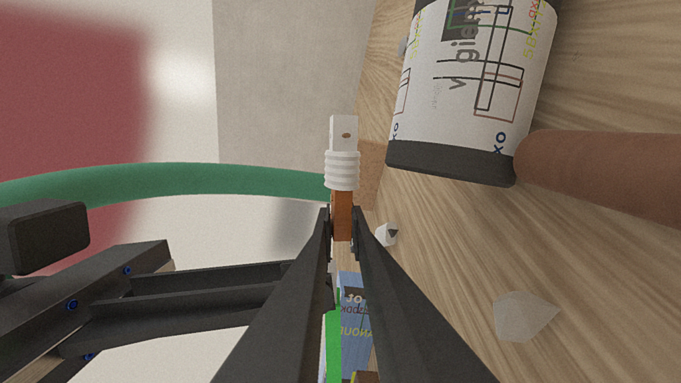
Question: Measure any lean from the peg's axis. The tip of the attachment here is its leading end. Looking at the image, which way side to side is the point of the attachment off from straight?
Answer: Left
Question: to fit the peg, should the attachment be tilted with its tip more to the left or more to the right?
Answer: right
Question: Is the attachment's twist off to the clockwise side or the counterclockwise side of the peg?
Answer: counterclockwise
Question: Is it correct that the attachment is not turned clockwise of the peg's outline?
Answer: Yes
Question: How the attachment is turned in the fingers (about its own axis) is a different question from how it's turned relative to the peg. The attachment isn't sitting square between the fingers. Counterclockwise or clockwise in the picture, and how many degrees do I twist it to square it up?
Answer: Clockwise, 7°
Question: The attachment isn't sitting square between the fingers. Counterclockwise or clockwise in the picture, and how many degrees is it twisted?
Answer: Counterclockwise, 7°
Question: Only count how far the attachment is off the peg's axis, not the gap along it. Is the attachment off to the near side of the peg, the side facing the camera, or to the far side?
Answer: far
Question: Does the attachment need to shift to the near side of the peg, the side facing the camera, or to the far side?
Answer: near
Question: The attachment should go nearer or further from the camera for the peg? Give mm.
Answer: Nearer, 1.9 mm.
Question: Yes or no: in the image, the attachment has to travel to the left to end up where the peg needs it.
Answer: Yes
